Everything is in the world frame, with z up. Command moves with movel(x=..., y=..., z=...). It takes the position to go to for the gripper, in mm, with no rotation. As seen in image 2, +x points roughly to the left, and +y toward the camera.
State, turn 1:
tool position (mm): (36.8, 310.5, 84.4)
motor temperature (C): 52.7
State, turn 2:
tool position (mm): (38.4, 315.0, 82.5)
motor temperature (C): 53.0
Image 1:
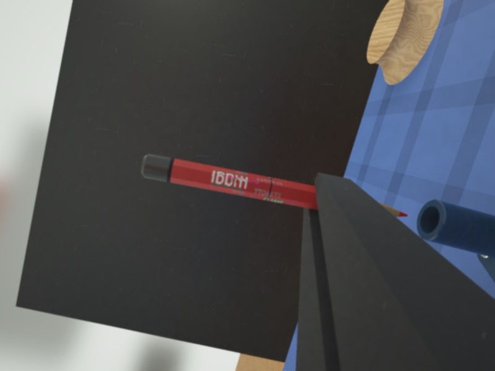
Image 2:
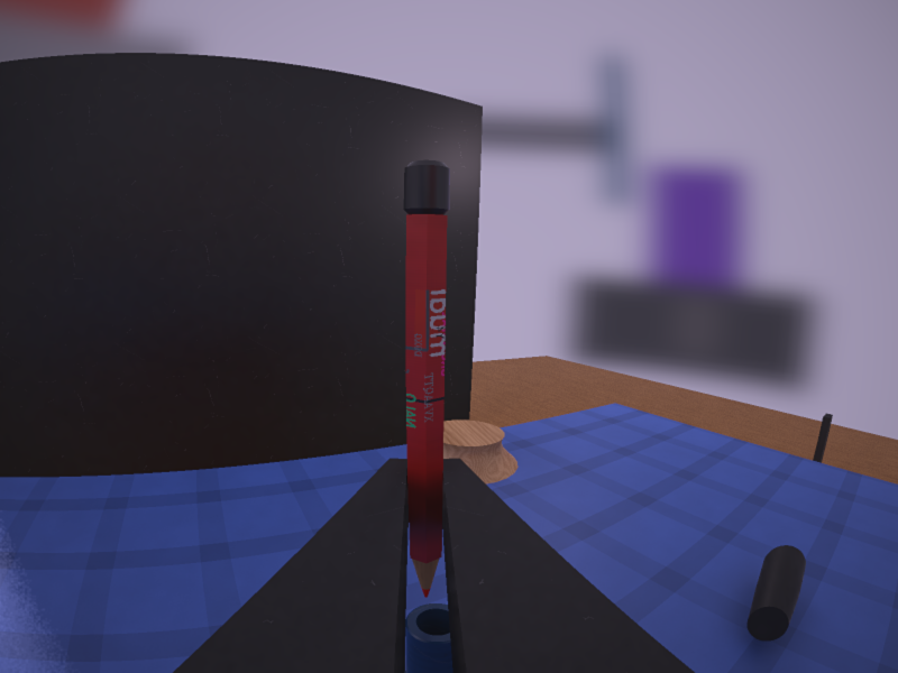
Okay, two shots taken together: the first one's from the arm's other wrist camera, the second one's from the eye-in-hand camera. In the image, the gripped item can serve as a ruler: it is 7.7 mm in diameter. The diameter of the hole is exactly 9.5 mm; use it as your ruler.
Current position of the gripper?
(38.4, 315.0, 82.5)

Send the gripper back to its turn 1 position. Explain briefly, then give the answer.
Now at (38.4, 315.0, 82.5)
Move by (-1.6, -4.5, 1.9)
x: 38.4 - 1.6 = 36.8
y: 315.0 - 4.5 = 310.5
z: 82.5 + 1.9 = 84.4
Answer: movel(x=36.8, y=310.5, z=84.4)

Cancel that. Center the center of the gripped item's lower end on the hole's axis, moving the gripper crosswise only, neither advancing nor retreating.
movel(x=36.1, y=317.7, z=82.5)
